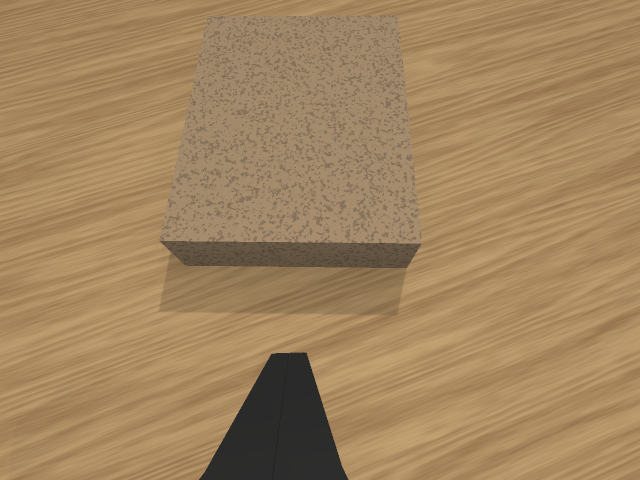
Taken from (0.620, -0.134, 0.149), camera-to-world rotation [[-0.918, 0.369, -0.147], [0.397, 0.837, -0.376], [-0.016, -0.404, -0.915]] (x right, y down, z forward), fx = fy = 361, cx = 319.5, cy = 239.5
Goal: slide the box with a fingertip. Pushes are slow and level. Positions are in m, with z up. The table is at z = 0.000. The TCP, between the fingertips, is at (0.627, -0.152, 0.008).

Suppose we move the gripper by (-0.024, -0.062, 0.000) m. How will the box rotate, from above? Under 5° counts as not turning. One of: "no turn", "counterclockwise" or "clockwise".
no turn

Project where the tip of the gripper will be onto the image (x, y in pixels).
(289, 204)
